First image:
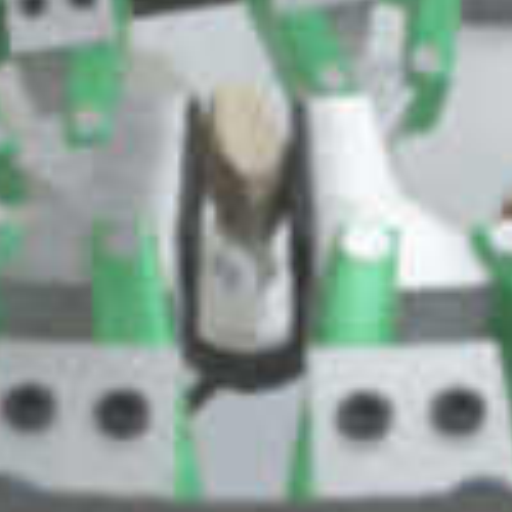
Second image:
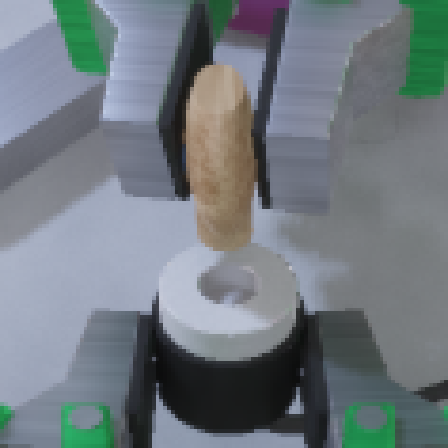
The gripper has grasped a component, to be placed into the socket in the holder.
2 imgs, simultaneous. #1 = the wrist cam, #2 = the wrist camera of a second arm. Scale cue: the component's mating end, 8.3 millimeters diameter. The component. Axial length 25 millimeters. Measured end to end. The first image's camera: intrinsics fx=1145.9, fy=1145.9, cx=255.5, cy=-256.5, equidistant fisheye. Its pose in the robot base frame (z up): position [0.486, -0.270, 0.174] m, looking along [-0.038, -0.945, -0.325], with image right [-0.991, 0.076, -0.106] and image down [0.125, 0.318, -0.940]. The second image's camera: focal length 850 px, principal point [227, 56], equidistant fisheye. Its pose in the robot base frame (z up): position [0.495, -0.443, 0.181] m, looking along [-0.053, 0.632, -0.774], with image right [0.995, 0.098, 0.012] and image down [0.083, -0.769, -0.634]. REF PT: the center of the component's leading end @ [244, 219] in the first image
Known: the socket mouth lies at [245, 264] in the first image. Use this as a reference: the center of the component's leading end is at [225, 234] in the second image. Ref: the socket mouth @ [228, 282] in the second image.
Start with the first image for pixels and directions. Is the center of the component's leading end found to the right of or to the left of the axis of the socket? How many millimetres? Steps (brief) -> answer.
Leading end at [244, 219], socket at [245, 264]
Gap along the axis ≈ 11.5 mm
Pushed straight in, it lands at [247, 253]
Its miss has a component of 2.3 px right
Scale that way ≈ 7.14 px/mm
Offset = 2.3 / 7.14 = 0.3 mm
So: 0.3 mm right

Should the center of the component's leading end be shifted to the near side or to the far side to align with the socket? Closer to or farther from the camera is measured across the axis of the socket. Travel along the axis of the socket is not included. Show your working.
The first image: leading end at [244, 219], socket at [245, 264]
The second image: leading end at [225, 234], socket at [228, 282]
Let g be the gap along the axis, d the offset away from the first image's camera, and s the offset to the right in the first image
s ≈ 0.3 mm
In the first image it looks 6.0 mm out along the axis: 0.39 g + 0.92 d = 6.0
In the second image it looks 7.3 mm out along the axis: 0.73 g - 0.68 d + 0.08 s = 7.3
Solving: g = 11.5 mm, d = 1.6 mm
So: Near side

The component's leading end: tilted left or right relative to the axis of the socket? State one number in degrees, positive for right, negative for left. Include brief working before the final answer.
Leading end at [244, 219]
20 mm back along its center line: [244, 147]
If it were straight, that would be at [238, 149]
The difference has a component of 6.2 px right
At about 8.47 px/mm, that's 6.2 / 8.47 = 0.7 mm
Its tail end leans asin(0.7 / 20) = 2° that way, so its leading end points left
So: -2
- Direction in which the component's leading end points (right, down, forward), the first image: [-0.01, 0.76, 0.65]
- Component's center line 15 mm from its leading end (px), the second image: [221, 151]
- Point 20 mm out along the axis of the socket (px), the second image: [229, 181]
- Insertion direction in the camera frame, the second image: [0.00, 0.88, 0.47]
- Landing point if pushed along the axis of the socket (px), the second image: [225, 289]
